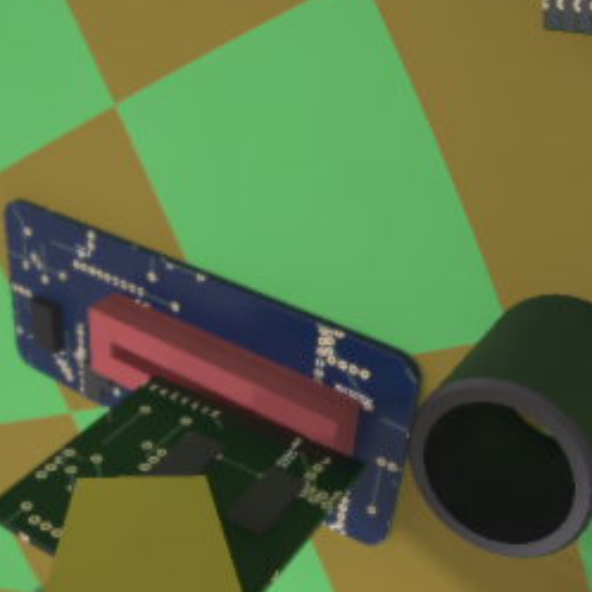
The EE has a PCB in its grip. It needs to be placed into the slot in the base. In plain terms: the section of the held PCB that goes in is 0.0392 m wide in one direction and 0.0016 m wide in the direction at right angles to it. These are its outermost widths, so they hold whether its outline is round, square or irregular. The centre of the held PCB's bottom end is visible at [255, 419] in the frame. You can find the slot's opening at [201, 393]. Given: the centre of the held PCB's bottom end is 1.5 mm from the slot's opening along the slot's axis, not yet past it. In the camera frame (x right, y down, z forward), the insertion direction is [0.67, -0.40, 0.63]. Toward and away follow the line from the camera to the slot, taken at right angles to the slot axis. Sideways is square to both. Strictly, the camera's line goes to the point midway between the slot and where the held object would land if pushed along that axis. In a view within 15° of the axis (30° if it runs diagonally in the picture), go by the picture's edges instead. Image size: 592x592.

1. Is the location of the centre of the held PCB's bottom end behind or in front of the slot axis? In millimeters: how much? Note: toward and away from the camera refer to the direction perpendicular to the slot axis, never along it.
In front, 8.4 mm

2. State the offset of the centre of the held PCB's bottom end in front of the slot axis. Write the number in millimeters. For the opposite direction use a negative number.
8.4

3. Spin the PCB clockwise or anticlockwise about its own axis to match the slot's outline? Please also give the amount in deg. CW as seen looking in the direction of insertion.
0°

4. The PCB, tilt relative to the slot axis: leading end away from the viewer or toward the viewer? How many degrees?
Away, 2°

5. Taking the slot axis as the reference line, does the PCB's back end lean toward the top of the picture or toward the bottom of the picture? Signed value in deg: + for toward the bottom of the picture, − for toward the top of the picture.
3

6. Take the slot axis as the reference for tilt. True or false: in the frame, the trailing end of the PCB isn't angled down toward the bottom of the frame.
False

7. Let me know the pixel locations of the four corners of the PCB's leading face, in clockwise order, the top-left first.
[155, 373], [366, 461], [364, 469], [155, 380]

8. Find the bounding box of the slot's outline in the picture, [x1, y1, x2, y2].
[110, 341, 305, 452]

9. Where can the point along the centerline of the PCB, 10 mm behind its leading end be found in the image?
[220, 453]

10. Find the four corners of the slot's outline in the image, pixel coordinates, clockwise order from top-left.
[110, 341], [305, 435], [303, 452], [111, 357]

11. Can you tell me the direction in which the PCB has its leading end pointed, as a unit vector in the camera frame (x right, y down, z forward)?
[0.61, -0.43, 0.67]

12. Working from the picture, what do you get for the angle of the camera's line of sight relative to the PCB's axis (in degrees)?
46°

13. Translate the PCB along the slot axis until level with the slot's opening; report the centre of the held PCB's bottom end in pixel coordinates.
[261, 414]
